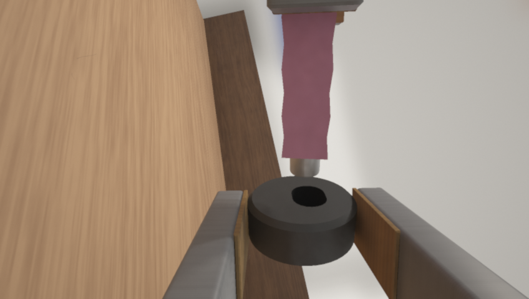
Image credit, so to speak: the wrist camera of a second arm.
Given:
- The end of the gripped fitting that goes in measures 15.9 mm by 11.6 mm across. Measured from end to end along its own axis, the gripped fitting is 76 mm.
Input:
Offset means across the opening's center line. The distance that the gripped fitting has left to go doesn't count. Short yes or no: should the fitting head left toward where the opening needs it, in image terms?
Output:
No
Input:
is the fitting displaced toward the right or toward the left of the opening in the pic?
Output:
toward the left
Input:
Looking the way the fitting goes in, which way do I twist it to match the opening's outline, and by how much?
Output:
Counterclockwise, 9.0°
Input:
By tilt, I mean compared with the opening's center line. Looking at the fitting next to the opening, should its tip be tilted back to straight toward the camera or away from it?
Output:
Its tip should be tilted back toward the camera.
